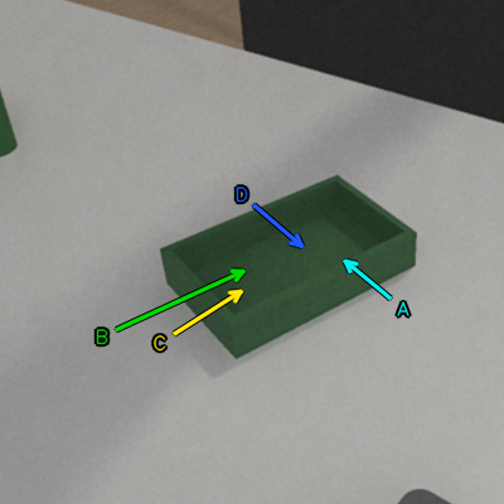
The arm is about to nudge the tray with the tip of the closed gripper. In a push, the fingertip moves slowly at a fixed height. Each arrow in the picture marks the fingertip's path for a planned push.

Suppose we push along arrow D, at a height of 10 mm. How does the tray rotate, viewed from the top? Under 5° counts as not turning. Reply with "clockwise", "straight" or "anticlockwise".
clockwise
